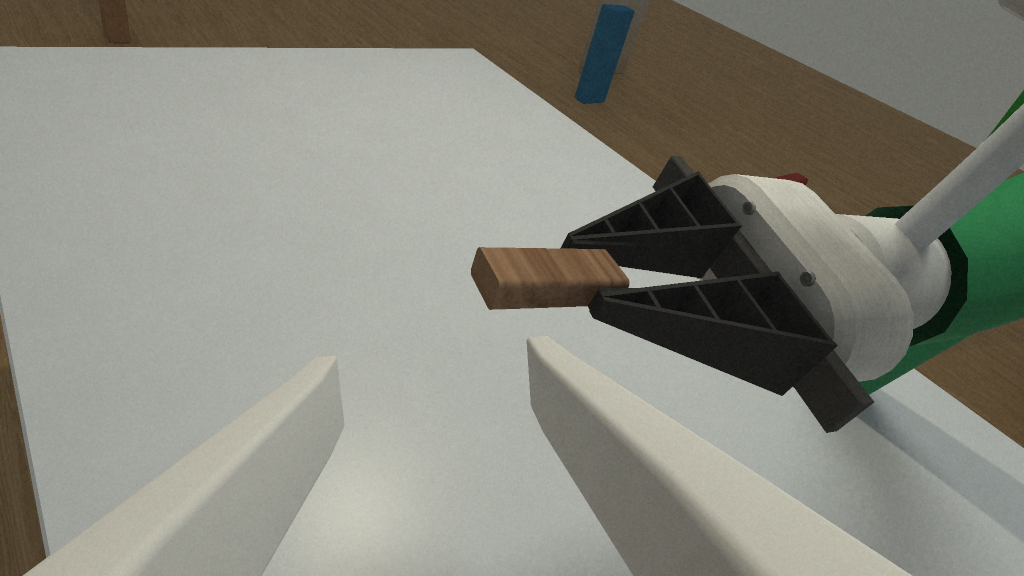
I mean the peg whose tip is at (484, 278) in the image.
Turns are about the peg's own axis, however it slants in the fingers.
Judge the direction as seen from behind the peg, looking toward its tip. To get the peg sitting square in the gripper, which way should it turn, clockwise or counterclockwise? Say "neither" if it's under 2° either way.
Counterclockwise
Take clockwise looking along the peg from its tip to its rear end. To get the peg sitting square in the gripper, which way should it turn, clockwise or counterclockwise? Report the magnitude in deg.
Clockwise, 8°
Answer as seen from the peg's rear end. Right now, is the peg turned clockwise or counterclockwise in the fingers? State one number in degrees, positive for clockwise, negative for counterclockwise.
8
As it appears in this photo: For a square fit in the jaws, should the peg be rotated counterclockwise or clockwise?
Clockwise
